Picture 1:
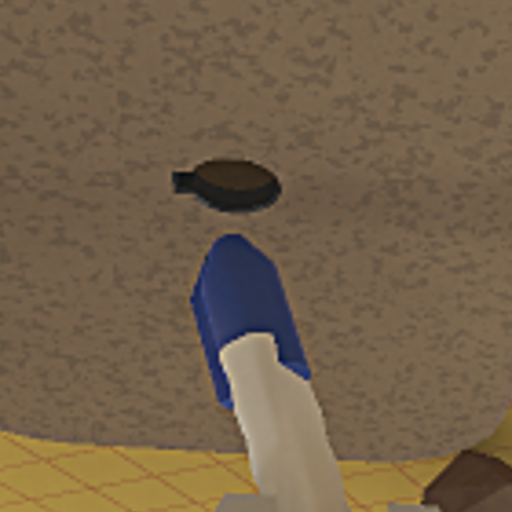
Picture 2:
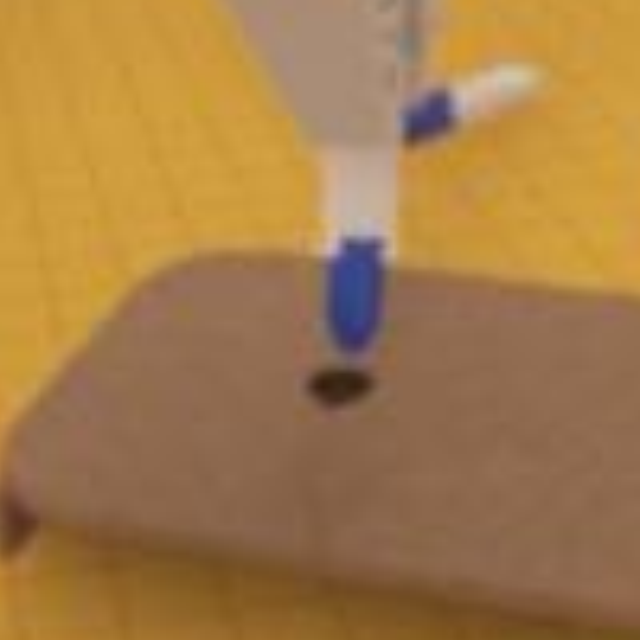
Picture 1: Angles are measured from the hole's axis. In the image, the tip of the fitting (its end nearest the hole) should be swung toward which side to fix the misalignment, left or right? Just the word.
right

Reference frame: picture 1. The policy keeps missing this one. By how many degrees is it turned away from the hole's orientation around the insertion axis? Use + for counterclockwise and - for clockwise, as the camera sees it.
30.4°

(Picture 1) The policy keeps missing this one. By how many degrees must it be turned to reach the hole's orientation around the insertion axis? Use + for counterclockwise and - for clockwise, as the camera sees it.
-30.4°

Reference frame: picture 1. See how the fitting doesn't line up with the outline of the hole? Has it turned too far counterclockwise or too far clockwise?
counterclockwise

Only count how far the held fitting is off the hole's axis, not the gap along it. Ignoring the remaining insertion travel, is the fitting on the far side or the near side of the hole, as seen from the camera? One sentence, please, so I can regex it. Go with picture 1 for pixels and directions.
It is on the far side.

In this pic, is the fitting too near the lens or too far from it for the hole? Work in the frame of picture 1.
Too far
